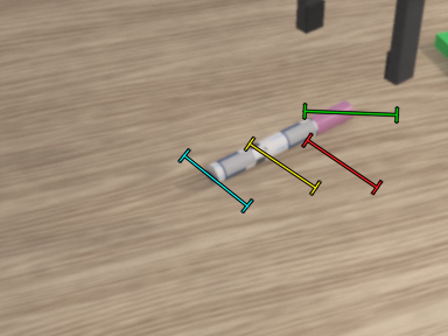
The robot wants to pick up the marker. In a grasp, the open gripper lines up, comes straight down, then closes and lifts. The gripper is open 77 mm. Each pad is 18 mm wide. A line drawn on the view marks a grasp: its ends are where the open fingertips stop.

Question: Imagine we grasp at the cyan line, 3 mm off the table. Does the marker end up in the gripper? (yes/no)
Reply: yes
